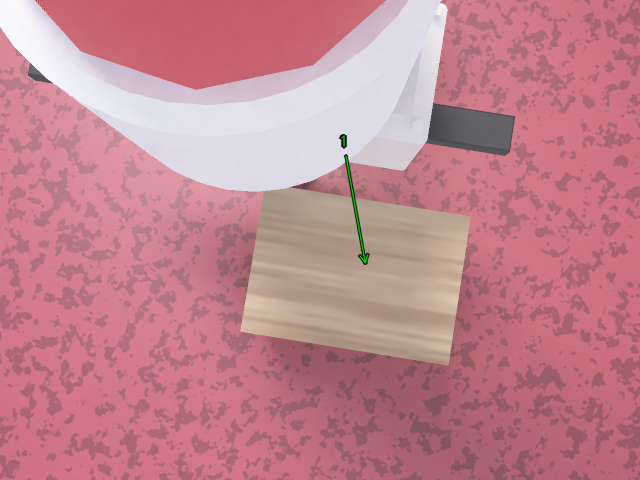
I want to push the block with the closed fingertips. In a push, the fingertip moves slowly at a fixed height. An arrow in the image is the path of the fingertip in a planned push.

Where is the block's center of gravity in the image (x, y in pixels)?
(351, 274)
